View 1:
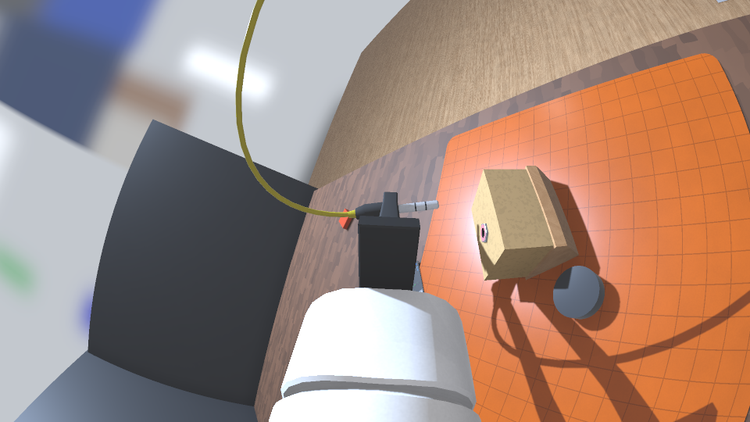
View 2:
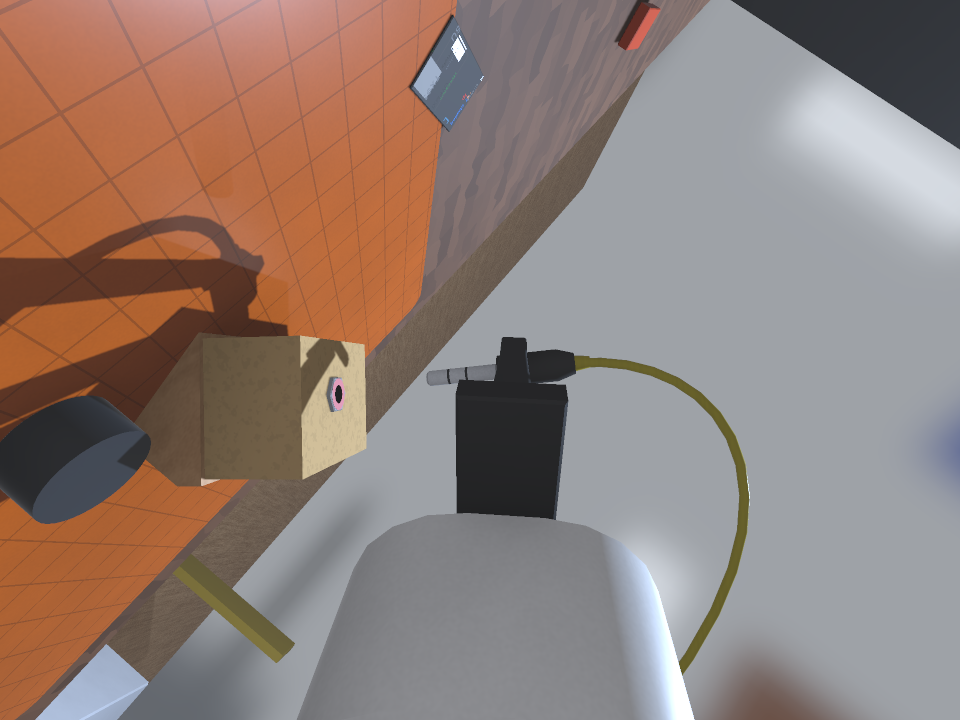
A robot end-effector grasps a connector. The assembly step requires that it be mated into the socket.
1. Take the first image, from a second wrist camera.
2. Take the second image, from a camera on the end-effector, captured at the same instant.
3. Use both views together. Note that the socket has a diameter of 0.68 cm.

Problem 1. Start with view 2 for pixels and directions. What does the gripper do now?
Tilt the connector's rear end 5° down in the image and 3° farther from the camera, pivoting on its tip. Move the connector 5 mm down in the image and 28 mm closer to the camera. Then guide it straight in.
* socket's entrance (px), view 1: (482, 232)
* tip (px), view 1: (438, 204)
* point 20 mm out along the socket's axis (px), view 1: (454, 234)
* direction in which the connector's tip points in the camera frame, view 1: [0.98, -0.12, -0.13]
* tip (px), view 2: (427, 378)
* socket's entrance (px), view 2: (338, 394)
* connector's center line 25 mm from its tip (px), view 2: (486, 372)
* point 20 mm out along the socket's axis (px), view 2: (391, 393)
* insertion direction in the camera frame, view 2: [-0.99, 0.02, 0.10]
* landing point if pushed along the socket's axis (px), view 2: (364, 380)
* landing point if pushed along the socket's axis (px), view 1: (474, 203)
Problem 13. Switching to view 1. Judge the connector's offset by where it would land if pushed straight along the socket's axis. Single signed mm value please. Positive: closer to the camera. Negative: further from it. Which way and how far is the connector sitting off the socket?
-19
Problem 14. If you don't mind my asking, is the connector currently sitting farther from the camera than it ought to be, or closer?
farther
